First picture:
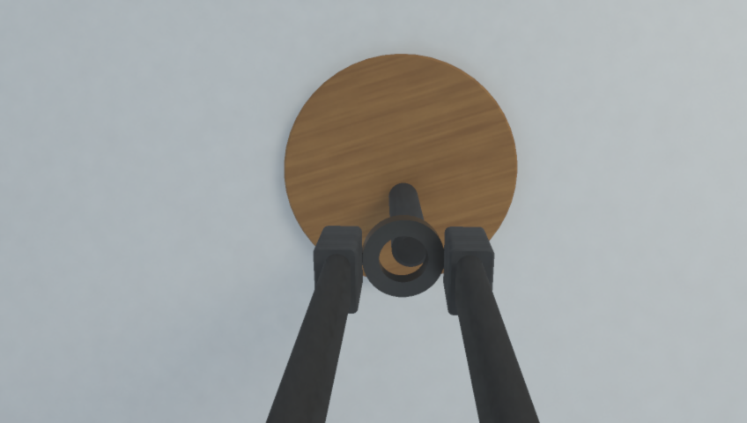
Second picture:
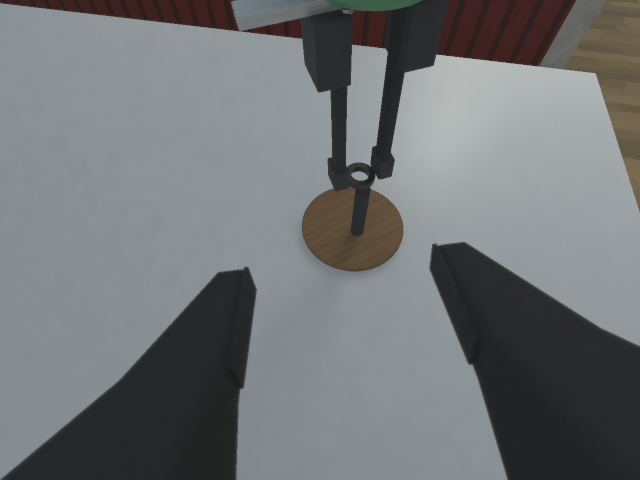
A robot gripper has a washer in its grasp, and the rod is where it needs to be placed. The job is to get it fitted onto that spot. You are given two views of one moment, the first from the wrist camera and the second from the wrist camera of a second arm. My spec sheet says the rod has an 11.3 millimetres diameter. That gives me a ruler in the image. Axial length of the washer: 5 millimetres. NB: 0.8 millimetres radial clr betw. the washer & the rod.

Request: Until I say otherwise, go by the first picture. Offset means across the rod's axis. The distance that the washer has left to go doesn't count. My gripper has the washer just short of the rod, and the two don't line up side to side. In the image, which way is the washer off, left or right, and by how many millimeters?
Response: Left, 2.5 mm
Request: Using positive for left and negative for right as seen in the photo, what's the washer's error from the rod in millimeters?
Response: +2.5 mm
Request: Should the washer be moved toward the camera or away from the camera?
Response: away from the camera
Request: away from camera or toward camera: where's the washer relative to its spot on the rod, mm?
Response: toward camera, 3.1 mm
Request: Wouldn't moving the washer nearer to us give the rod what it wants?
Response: No
